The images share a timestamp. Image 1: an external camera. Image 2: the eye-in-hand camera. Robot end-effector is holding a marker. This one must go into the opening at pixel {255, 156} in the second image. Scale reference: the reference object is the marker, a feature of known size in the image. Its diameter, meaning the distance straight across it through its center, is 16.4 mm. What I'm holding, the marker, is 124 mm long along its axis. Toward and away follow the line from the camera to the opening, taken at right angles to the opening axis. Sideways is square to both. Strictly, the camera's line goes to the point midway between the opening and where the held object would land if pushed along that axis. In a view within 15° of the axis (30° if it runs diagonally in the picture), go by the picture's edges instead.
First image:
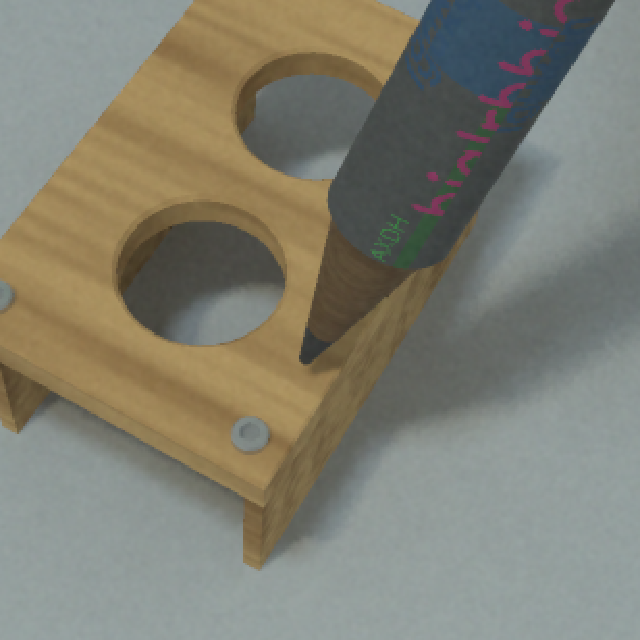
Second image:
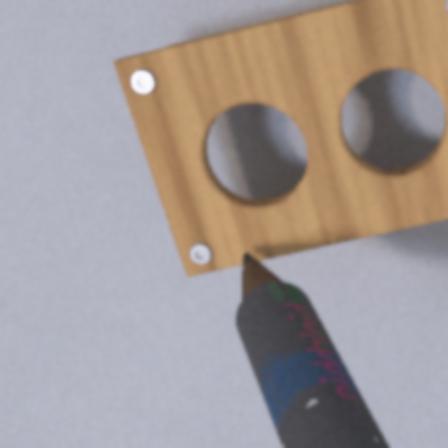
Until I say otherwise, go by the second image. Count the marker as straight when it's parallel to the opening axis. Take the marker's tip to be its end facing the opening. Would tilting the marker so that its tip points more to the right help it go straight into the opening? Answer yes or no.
yes

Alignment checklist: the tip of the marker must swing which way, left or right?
right

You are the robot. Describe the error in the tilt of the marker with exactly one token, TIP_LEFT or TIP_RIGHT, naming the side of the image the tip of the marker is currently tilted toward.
TIP_LEFT

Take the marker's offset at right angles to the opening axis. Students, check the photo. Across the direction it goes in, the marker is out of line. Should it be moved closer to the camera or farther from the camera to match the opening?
Closer

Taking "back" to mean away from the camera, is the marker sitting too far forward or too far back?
too far back
